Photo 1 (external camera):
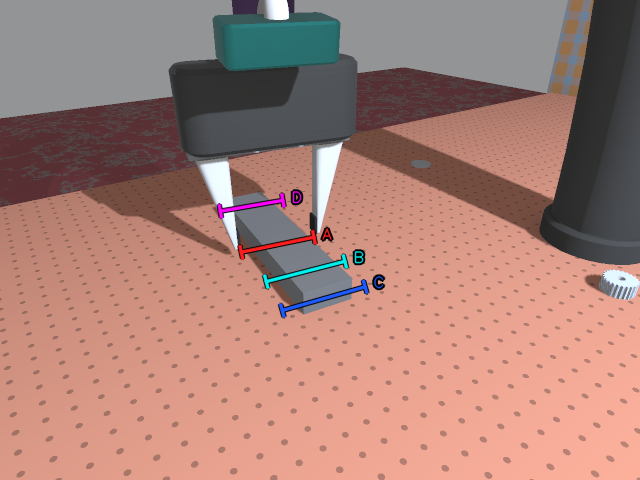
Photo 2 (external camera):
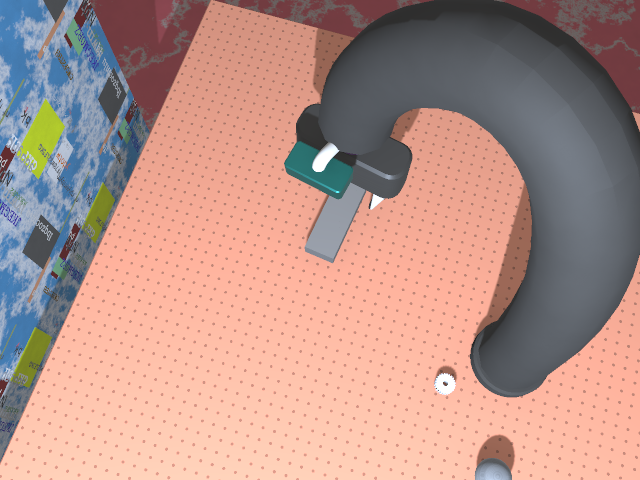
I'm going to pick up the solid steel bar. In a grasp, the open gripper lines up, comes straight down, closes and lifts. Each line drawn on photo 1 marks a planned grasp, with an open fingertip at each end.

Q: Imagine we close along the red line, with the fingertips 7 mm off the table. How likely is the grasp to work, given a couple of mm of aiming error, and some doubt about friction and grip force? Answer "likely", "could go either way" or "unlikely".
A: likely
